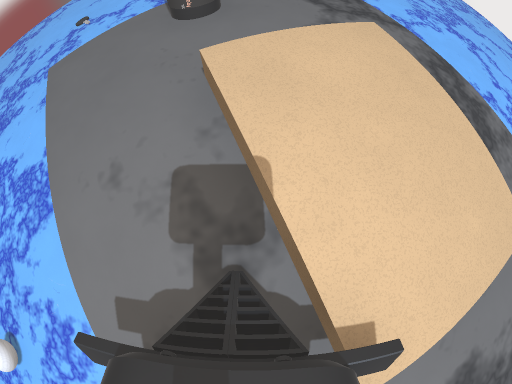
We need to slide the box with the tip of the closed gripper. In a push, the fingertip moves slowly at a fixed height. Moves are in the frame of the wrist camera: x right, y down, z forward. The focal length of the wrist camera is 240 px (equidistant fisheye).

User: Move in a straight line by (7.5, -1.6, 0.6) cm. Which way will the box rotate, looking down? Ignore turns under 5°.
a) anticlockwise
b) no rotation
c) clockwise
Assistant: a

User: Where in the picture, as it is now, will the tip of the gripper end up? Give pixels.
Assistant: (378, 241)

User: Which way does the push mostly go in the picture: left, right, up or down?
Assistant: right

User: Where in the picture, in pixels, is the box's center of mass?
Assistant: (385, 141)
